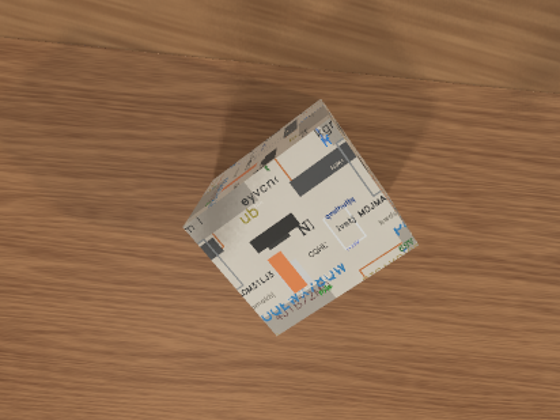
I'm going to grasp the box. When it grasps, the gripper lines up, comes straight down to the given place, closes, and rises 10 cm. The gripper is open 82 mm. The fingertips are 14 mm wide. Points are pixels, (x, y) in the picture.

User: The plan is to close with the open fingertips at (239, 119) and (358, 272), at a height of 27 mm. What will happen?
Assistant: It's held firmly, and lifts cleanly.
